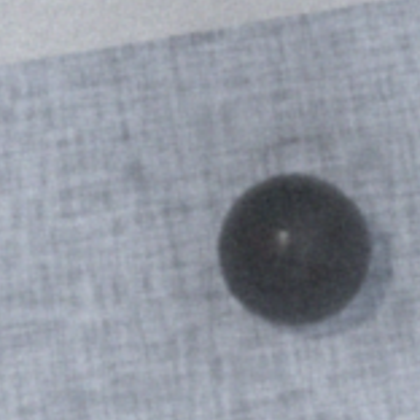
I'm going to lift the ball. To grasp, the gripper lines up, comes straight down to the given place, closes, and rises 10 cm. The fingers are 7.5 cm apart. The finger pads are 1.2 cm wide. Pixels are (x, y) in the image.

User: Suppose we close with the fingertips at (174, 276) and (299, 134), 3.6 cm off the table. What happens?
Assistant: A finger catches its edge, and pushes it aside.
